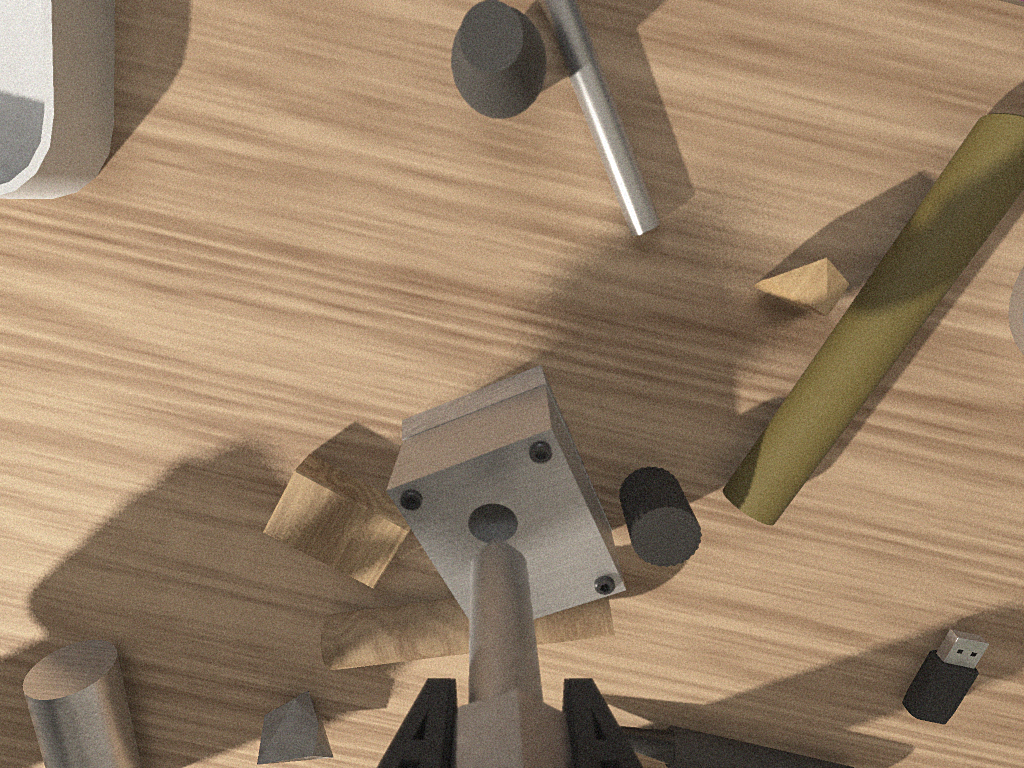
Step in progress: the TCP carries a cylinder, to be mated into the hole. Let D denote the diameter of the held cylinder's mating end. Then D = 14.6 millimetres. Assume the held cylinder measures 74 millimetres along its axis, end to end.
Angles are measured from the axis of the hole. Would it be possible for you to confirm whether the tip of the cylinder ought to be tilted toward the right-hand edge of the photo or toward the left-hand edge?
It ought to be tilted toward the right-hand edge.

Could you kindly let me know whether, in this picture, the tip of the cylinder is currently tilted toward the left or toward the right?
The tip is tilted toward the left.

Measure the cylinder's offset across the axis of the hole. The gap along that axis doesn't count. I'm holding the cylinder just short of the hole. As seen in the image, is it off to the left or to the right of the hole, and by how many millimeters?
To the right, 1.5 mm

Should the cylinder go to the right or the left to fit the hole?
It should go to the left.

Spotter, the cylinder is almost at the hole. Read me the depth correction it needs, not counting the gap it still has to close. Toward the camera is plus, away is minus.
-6.2 mm

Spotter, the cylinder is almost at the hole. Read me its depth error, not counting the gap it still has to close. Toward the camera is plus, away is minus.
+6.2 mm
